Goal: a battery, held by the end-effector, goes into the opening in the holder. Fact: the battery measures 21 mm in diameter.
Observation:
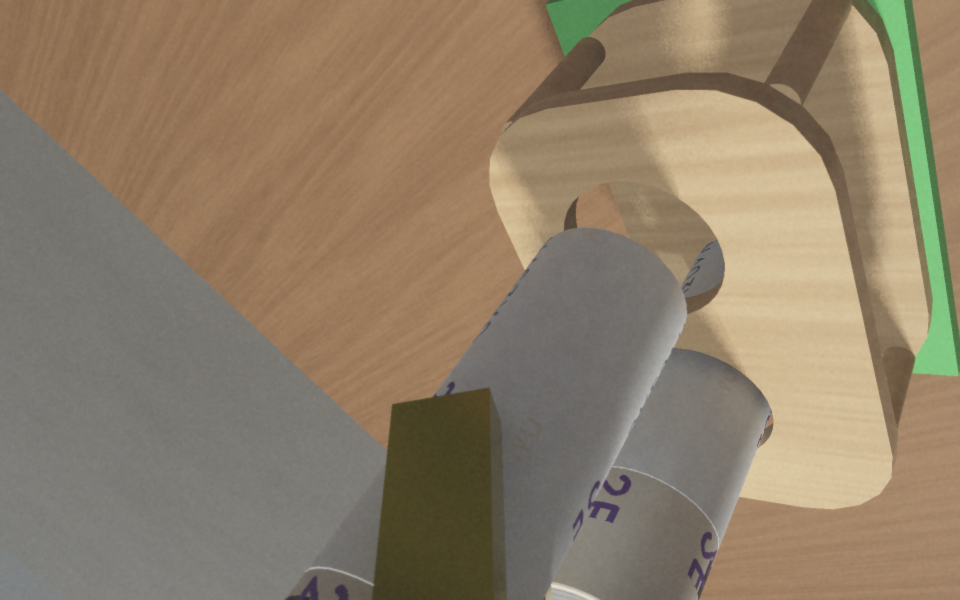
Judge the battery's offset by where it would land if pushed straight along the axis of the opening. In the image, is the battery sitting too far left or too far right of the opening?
Left
